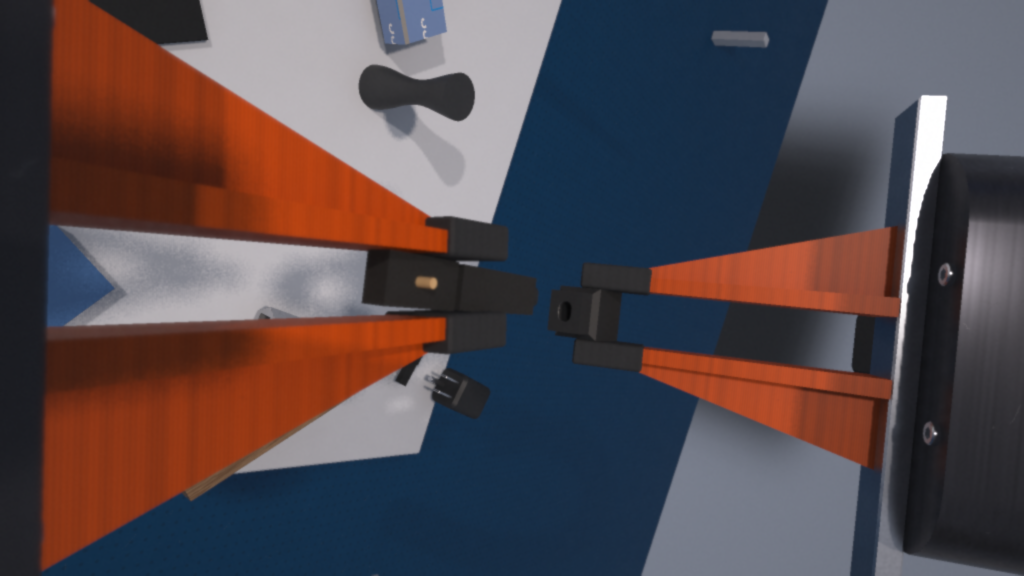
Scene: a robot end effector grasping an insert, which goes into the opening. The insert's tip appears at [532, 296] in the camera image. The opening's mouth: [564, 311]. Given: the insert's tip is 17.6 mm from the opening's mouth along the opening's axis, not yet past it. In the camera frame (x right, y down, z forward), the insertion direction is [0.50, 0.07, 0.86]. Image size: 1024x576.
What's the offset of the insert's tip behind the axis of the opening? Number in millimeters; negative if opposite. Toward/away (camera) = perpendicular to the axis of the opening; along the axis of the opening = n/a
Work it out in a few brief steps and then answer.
Leading end at [532, 296], opening at [564, 311]
Gap along the axis ≈ 17.6 mm
Pushed straight in, it lands at [566, 301]
Its miss has a component of 0.1 px toward the viewer
Scale that way ≈ 3.62 px/mm
Offset = 0.1 / 3.62 = 0.0 mm
Answer: 0.0

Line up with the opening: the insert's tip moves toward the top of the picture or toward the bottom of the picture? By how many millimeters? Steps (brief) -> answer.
Leading end at [532, 296], opening at [564, 311]
Gap along the axis ≈ 17.6 mm
Pushed straight in, it lands at [566, 301]
Its miss has a component of 10.5 px toward the top of the picture
Scale that way ≈ 4.0 px/mm
Offset = 10.5 / 4.0 = 2.6 mm
Answer: Down, 2.6 mm

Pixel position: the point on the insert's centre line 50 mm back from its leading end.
[379, 277]

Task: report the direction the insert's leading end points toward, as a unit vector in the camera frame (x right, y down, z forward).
[0.50, 0.07, 0.86]

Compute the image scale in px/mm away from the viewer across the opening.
3.6

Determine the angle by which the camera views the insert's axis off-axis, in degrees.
29 deg

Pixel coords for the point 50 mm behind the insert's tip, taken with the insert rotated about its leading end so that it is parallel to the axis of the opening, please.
[379, 277]
